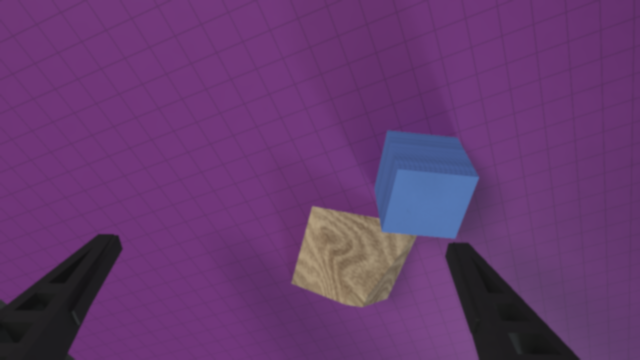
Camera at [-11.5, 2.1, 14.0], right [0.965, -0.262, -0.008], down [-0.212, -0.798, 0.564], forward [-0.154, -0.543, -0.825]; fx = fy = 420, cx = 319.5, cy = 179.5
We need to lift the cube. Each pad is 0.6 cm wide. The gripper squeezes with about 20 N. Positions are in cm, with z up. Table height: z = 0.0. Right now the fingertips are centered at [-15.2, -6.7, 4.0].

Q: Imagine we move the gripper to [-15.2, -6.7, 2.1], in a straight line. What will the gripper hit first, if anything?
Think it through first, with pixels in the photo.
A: Path of the gripper's tip: [284, 245] to [288, 209]
Height above the table: 4.0 cm to 2.1 cm
After 1.3 cm, a finger hits the cube at [442, 216].
Answer: The cube
